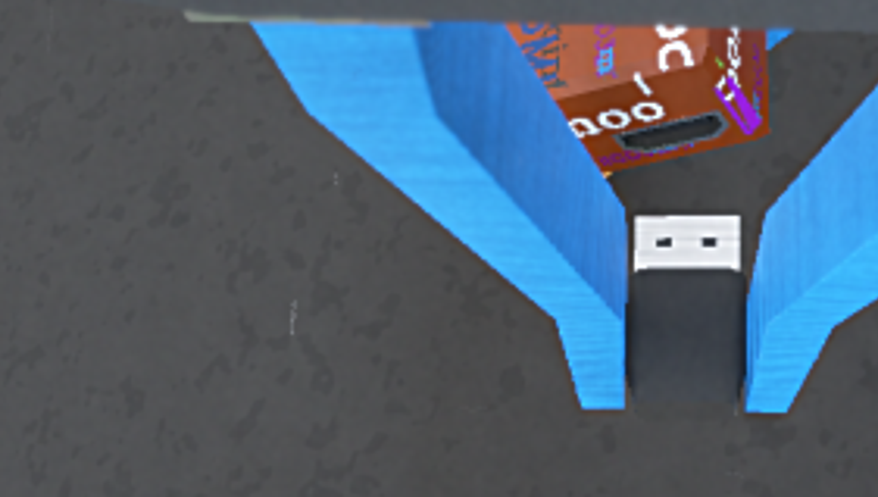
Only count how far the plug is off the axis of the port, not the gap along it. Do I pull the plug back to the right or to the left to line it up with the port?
left
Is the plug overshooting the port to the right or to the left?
right
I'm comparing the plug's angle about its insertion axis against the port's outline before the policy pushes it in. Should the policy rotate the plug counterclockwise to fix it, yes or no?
Yes.
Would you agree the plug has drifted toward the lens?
No
